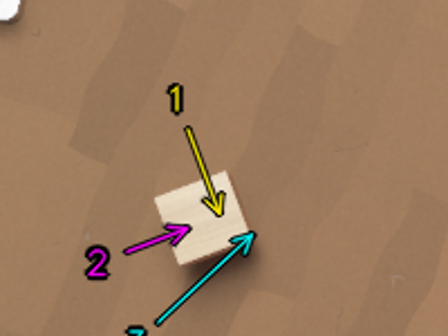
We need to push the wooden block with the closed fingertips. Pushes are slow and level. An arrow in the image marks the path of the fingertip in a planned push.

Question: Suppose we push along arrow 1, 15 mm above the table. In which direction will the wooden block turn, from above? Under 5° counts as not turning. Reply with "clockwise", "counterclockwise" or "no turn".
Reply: clockwise

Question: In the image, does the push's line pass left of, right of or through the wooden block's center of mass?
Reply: Right of it
